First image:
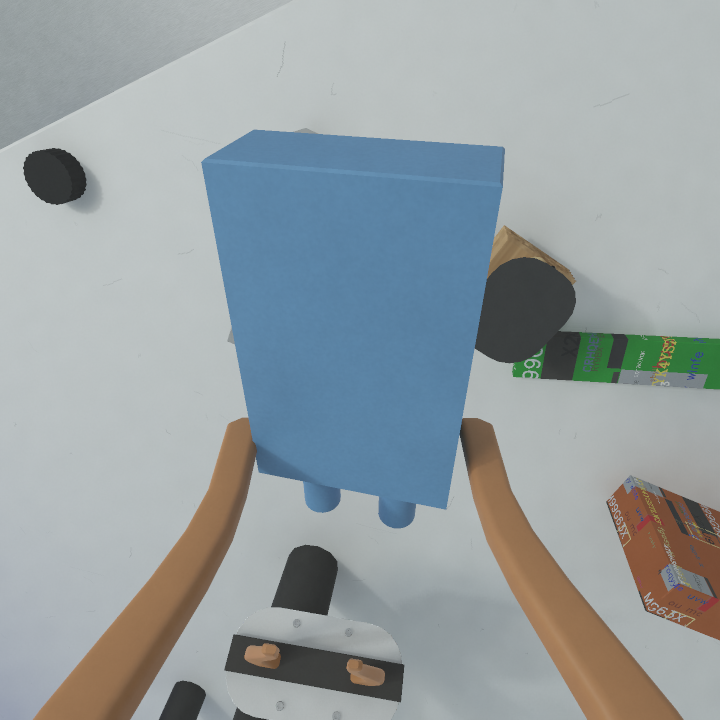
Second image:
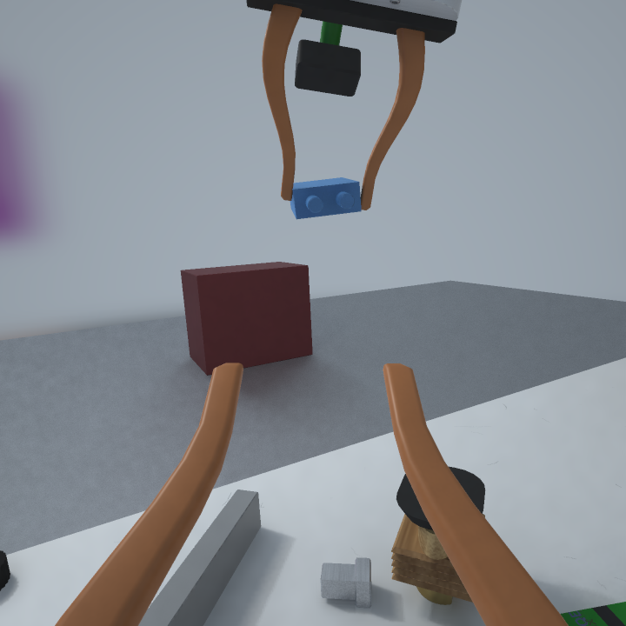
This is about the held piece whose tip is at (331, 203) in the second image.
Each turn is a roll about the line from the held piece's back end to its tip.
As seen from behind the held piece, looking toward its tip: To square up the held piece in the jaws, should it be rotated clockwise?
No

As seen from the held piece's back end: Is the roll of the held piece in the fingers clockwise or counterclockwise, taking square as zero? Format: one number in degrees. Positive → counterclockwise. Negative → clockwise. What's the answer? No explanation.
-14

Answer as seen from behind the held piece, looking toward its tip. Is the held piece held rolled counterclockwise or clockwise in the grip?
Clockwise

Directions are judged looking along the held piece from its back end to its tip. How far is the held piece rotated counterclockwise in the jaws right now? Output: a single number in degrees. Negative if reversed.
-14
